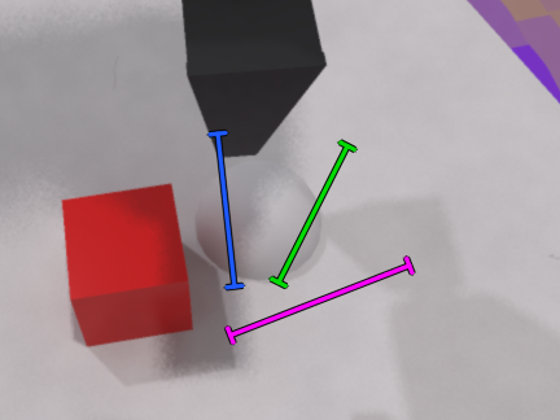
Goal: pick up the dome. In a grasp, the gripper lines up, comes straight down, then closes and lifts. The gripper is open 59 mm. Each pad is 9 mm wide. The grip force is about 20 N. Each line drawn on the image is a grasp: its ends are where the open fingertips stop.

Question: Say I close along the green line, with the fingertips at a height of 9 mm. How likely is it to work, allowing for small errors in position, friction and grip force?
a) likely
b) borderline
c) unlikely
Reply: c
